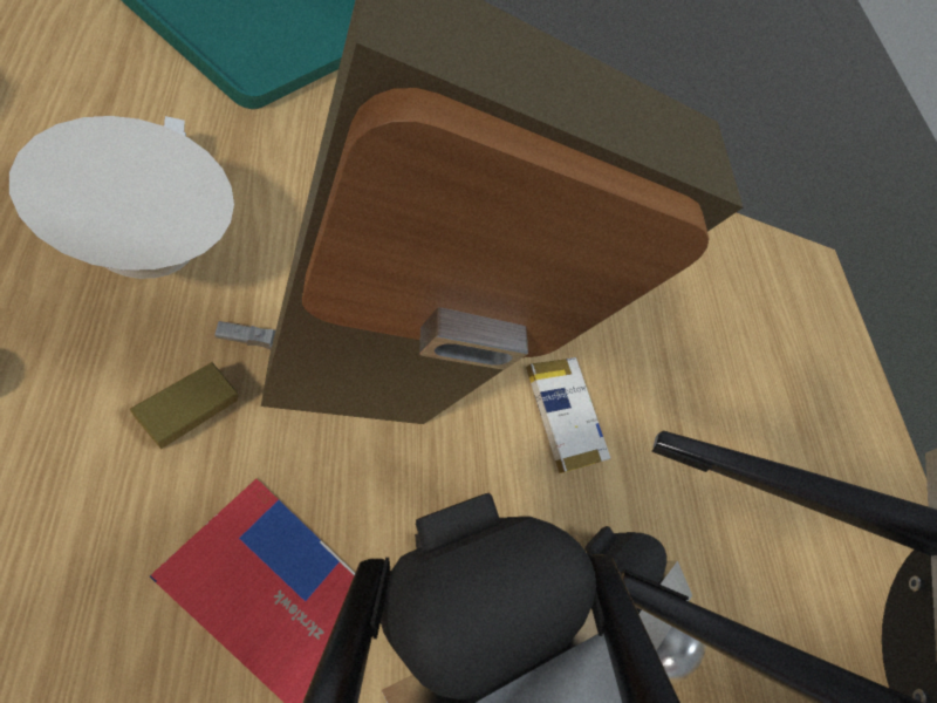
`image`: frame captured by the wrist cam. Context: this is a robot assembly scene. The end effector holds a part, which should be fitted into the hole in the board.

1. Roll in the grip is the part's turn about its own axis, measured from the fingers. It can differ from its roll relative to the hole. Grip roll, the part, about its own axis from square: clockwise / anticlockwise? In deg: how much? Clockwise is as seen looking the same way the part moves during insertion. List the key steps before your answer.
Across its tip, its midline runs from (416, 519) to (487, 492)
Square in the fingers, that would run from (416, 518) to (490, 492)
So it's rolled about 21° clockwise
=> 21° clockwise

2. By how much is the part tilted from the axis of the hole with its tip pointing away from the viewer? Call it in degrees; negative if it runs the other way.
-9

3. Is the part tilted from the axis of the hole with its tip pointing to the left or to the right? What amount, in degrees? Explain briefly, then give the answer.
Tip at (453, 505)
30 mm back along its center line: (491, 628)
If it were straight, that would be at (452, 641)
The difference has a component of 39.4 px to the right
At about 4.22 px/mm, that's 39.4 / 4.22 = 9.3 mm
Its rear end leans asin(9.3 / 30) = 18° that way, so its tip points to the left
=> 18° left

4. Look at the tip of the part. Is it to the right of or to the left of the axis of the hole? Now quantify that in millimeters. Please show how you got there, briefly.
Tip at (453, 505), hole at (473, 354)
Gap along the axis ≈ 42.5 mm
Pushed straight in, it lands at (454, 353)
Its miss has a component of 19.8 px to the left
Scale that way ≈ 3.41 px/mm
Offset = 19.8 / 3.41 = 5.8 mm
=> 5.8 mm left

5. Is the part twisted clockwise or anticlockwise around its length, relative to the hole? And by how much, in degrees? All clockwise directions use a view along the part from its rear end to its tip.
8° anticlockwise

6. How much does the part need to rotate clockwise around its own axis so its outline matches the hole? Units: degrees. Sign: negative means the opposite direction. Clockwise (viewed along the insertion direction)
8
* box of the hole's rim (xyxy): [434, 343, 512, 364]
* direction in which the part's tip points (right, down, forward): [-0.32, -0.92, 0.23]
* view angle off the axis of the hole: 67°
